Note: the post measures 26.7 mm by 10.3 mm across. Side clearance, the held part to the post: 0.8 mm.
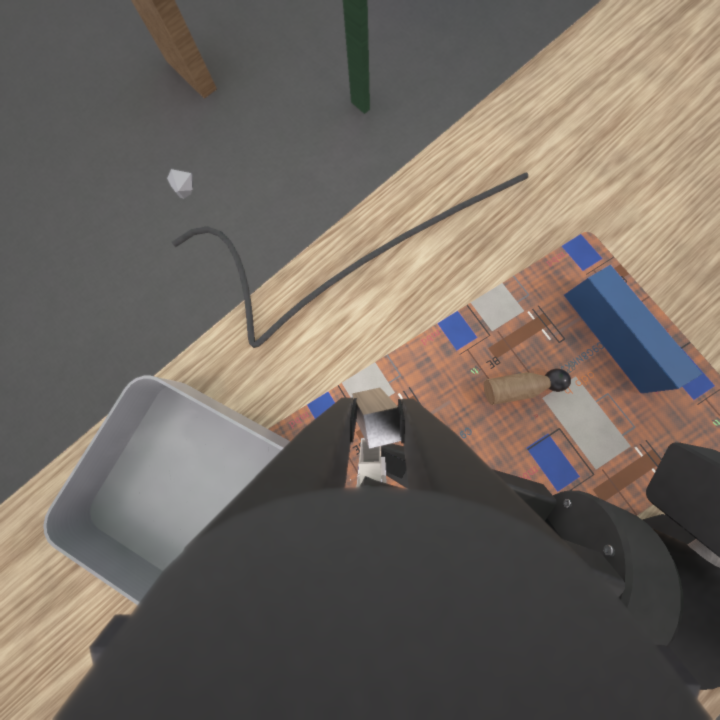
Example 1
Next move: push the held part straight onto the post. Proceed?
No. Tilt the held part's back end 5° right, pivoting on its leading end. Twist it 14° clockwise, as seen from its back end. Move the held part 4.6 mm left and 2.8 mm farther from the camera. Then slide it straight on.
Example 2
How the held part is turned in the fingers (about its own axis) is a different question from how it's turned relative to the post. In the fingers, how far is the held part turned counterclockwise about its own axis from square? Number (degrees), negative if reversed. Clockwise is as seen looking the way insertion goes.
14
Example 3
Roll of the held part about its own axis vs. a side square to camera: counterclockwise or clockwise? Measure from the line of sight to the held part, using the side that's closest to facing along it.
Counterclockwise
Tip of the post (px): (370, 449)
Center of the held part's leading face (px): (377, 430)
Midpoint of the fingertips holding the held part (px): (377, 408)
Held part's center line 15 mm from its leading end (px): (373, 402)
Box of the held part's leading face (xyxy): [356, 415, 403, 449]
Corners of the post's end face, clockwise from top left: (361, 438), (379, 437), (380, 463), (358, 464)
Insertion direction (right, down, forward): [0.07, 0.97, 0.22]
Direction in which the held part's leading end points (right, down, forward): [0.16, 0.96, 0.21]
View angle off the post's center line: 62°
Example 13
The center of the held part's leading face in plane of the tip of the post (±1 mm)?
No
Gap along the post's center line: 11.6 mm
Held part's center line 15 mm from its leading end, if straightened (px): (375, 401)
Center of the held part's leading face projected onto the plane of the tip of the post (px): (379, 451)
